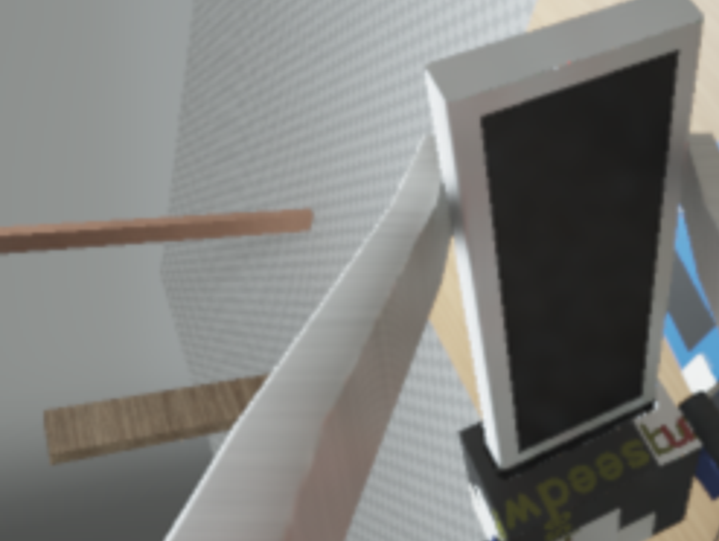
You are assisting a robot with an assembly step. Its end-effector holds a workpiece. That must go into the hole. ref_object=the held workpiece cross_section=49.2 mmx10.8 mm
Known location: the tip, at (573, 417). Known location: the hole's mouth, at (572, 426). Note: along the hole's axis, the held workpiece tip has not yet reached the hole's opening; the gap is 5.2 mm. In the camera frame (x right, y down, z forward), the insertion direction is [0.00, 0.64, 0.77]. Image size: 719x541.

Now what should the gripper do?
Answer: It's lined up and straight, so slide it straight in.
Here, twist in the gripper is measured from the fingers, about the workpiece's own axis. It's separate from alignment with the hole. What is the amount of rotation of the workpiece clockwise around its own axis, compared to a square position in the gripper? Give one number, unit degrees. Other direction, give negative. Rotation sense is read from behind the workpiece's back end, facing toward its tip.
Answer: -26
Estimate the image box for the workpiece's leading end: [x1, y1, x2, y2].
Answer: [485, 368, 657, 470]
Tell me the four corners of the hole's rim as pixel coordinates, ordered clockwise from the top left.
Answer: (483, 445), (639, 374), (659, 407), (501, 481)
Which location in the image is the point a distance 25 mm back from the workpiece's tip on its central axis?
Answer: (572, 372)
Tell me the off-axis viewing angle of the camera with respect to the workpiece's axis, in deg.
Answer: 28
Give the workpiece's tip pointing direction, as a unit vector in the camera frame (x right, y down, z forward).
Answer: [0.00, 0.64, 0.77]
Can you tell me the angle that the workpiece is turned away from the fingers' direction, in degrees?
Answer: 69
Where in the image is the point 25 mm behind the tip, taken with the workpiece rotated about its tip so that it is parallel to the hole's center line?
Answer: (572, 372)
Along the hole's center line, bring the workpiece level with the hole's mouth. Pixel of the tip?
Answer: (573, 426)
